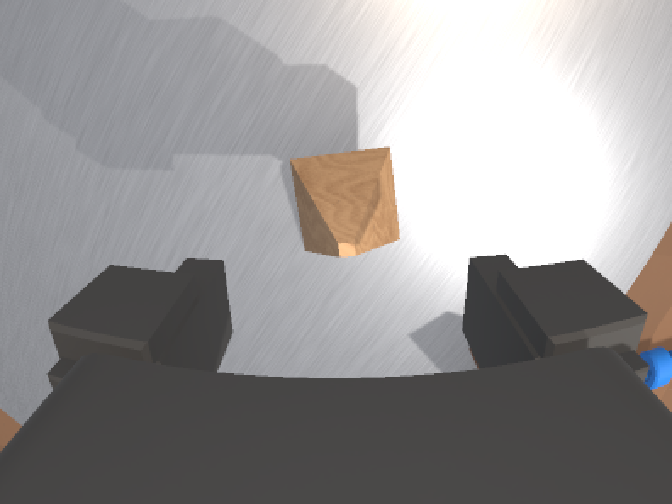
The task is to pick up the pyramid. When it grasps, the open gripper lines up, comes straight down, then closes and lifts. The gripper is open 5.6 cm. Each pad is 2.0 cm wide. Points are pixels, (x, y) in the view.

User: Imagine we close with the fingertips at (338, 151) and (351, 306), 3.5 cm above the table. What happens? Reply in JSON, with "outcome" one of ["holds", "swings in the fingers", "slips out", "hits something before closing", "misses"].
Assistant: {"outcome": "holds"}
